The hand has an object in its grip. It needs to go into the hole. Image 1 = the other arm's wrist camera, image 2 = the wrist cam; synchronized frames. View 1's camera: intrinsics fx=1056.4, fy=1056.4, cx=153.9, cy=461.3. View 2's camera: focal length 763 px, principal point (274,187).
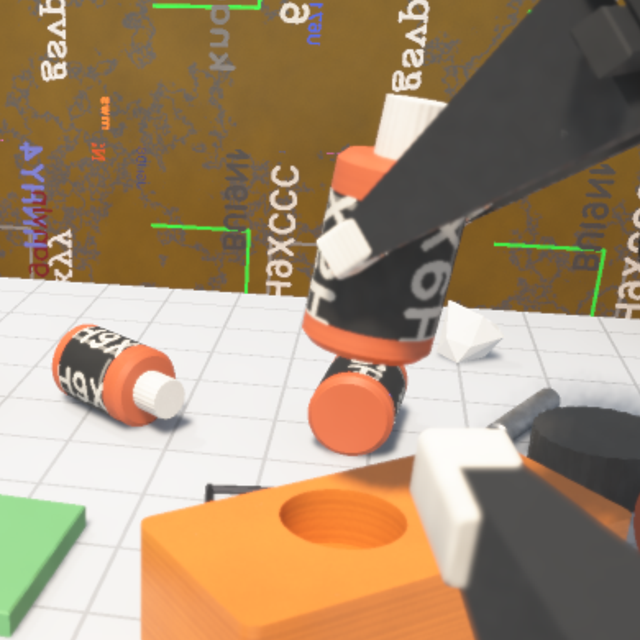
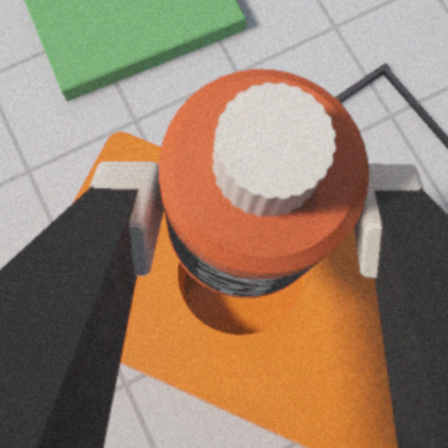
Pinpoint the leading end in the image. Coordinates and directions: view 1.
(364,345)
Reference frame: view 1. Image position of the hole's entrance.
(342,517)
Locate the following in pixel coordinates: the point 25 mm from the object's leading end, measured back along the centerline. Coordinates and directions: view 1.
(389,240)
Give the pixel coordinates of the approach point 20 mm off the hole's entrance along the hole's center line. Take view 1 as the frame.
(349,444)
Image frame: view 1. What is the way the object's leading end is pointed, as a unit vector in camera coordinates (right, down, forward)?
[-0.14, 0.90, 0.41]
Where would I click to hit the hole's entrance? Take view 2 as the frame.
(241,271)
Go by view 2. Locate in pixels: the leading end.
(245,221)
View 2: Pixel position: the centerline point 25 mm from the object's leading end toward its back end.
(256,192)
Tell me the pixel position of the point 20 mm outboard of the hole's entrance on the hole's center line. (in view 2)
(237,251)
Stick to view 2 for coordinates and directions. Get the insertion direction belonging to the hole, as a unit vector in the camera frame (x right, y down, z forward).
[0.00, 0.32, 0.95]
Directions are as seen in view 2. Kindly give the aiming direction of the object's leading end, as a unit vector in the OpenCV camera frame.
[-0.11, 0.23, 0.97]
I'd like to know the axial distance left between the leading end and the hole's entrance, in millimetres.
44.5
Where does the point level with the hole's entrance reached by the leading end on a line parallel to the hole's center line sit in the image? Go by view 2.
(251,270)
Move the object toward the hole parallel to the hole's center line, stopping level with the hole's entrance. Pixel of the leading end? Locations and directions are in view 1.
(347,513)
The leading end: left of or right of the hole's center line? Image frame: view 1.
Right
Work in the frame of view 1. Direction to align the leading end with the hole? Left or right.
Left
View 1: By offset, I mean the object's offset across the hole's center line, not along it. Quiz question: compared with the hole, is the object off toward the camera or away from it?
Away from it
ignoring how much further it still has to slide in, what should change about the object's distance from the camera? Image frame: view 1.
make it closer
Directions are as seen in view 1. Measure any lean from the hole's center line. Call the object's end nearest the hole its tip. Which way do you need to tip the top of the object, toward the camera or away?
toward
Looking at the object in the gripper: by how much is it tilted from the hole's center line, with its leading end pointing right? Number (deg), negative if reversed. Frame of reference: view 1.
-7
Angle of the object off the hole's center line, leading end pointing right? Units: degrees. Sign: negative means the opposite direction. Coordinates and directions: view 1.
-7
